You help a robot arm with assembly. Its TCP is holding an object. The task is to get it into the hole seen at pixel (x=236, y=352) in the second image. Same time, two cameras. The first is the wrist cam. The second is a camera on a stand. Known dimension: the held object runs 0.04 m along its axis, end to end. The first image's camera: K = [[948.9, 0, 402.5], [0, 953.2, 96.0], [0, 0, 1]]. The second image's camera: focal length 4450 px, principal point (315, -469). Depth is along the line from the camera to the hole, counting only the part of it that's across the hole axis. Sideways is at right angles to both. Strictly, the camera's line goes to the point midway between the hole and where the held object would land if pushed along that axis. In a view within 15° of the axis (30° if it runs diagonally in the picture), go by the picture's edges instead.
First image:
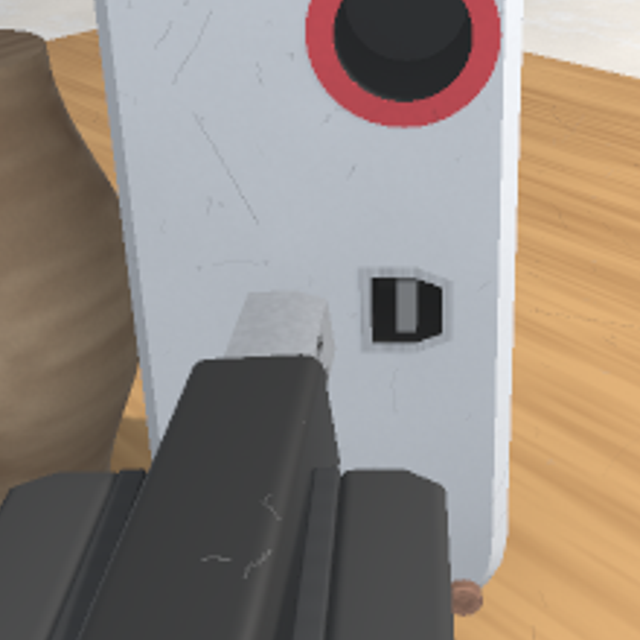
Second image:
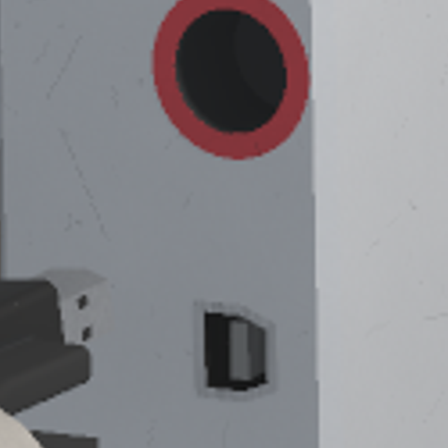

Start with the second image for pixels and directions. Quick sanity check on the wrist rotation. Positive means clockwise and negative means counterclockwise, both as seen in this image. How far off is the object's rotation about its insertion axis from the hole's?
-6°
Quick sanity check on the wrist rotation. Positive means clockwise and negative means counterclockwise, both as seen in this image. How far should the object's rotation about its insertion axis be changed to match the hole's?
6°
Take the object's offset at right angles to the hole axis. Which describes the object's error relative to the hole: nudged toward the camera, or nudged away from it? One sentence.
It's nudged away from the camera.
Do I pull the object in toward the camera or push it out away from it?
Pull it in toward the camera, 5.3 mm.
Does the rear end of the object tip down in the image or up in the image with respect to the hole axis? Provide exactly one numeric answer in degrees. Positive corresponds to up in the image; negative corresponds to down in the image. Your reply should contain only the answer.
-1
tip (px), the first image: (293, 324)
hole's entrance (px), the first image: (406, 310)
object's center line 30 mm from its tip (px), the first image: (212, 602)
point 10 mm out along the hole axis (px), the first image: (404, 364)
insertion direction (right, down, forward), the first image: [0.03, -0.34, 0.94]
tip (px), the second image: (85, 303)
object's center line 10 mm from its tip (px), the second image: (34, 328)
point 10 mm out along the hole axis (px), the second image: (192, 374)
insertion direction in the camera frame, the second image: [0.46, -0.07, 0.88]
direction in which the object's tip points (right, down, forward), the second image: [0.50, -0.12, 0.86]
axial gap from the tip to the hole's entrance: 15.4 mm
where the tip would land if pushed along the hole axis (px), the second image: (154, 272)
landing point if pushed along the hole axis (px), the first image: (312, 245)
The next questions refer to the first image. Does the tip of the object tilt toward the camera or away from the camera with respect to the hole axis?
toward
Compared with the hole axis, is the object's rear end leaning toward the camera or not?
no
